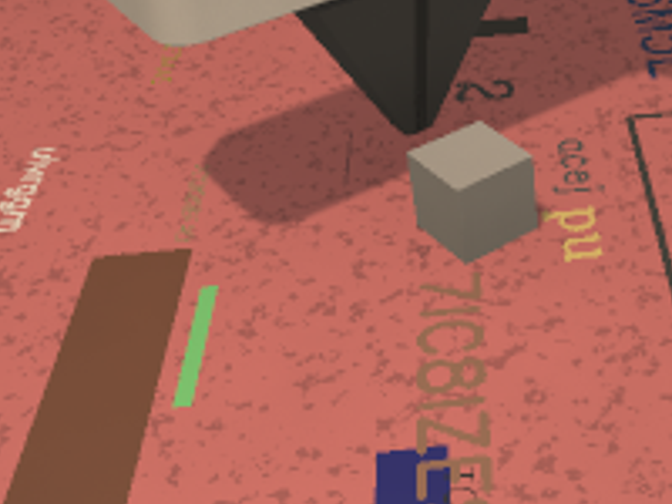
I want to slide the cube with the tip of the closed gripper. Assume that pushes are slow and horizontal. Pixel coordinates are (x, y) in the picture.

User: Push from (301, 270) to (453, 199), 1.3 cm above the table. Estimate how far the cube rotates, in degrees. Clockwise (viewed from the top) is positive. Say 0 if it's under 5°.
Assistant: 0
